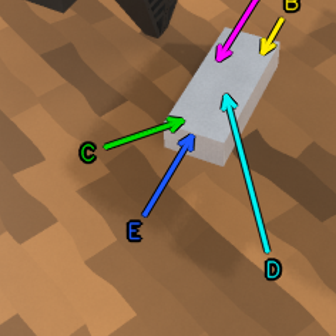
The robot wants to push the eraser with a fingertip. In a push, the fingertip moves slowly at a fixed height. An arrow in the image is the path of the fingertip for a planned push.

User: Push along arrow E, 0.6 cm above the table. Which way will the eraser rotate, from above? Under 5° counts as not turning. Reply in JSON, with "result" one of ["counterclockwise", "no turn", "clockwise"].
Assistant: {"result": "no turn"}
